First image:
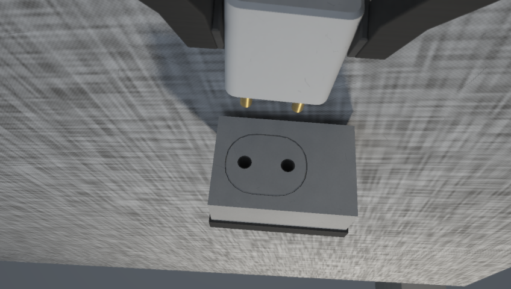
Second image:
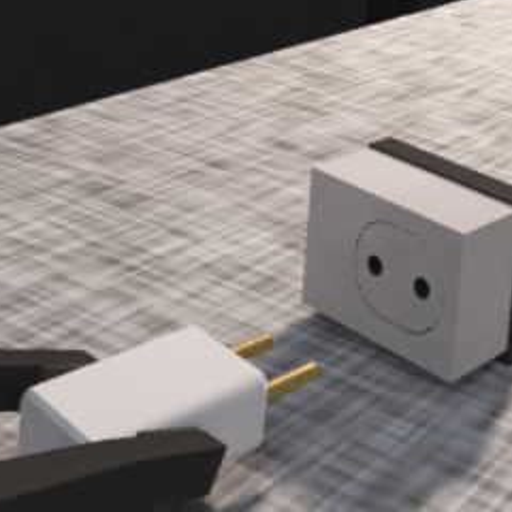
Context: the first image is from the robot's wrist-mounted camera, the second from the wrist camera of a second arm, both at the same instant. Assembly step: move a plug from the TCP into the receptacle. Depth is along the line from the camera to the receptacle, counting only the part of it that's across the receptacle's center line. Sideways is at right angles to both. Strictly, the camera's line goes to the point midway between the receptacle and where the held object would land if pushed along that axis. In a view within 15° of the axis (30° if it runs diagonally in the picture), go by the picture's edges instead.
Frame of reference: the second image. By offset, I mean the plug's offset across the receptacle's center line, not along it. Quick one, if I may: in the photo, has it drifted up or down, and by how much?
Down, 6.7 mm

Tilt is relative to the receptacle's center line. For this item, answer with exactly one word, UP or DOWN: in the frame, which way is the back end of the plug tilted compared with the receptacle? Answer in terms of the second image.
UP

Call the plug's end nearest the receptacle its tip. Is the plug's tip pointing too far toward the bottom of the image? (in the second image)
Yes

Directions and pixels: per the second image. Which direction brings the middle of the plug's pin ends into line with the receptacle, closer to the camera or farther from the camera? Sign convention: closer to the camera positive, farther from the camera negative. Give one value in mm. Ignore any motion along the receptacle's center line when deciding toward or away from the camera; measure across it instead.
4.7

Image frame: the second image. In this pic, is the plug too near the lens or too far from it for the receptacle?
Too far

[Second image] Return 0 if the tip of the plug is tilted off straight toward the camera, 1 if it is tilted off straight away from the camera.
0

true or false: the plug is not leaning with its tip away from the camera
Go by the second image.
true

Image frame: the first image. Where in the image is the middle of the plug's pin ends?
(271, 105)

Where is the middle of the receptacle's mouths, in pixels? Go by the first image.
(266, 163)

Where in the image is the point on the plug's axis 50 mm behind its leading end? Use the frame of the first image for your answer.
(291, 5)

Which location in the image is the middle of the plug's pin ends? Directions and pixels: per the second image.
(291, 354)

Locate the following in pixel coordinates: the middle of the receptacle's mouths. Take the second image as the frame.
(397, 276)

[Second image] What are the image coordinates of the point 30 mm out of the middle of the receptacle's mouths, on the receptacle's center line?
(310, 316)

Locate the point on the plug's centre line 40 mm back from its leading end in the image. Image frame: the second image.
(137, 422)

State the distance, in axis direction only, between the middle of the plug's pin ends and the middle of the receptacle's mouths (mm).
35.6 mm

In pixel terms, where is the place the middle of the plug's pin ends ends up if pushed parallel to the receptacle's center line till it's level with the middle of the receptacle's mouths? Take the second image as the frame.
(396, 304)

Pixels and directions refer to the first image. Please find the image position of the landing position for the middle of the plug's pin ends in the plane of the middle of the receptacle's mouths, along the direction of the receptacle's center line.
(266, 147)
